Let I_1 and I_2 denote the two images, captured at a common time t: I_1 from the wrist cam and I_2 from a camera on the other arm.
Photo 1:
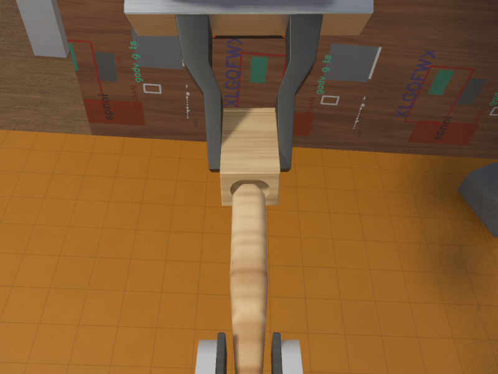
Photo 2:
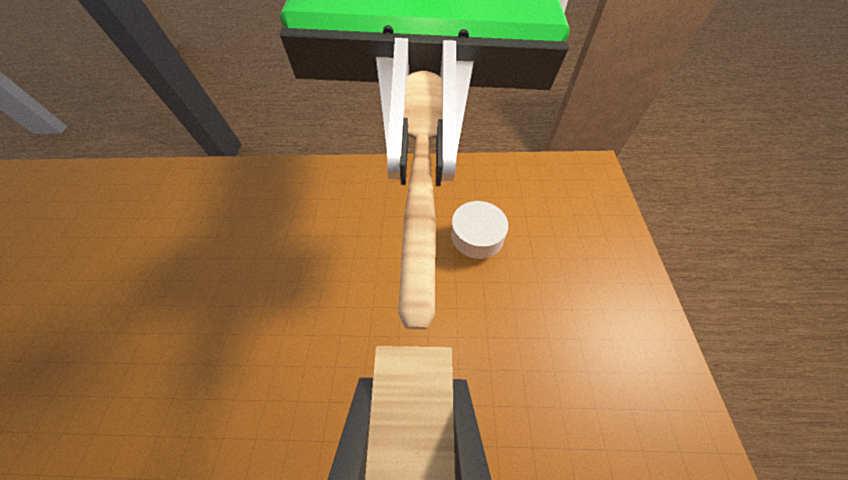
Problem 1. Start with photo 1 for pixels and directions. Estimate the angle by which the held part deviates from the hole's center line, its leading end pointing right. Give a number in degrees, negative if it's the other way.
0
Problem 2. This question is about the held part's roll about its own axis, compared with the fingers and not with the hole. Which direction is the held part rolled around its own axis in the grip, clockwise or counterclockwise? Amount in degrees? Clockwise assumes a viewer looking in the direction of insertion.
0°
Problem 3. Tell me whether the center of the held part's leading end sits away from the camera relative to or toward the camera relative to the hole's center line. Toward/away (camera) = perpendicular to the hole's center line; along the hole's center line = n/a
toward
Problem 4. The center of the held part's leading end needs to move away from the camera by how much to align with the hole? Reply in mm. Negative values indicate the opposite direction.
6
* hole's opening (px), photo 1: (250, 190)
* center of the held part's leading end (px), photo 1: (248, 188)
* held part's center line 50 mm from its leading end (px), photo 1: (248, 323)
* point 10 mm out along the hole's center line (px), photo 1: (250, 210)
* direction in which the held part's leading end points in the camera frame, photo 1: [0.00, -0.72, 0.69]
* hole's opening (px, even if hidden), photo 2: (413, 349)
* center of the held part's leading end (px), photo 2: (416, 328)
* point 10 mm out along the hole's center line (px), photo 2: (414, 316)
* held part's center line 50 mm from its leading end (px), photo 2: (420, 188)
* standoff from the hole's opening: 5 mm
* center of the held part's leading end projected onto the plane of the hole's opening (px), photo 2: (415, 347)
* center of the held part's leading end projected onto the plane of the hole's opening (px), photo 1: (248, 177)
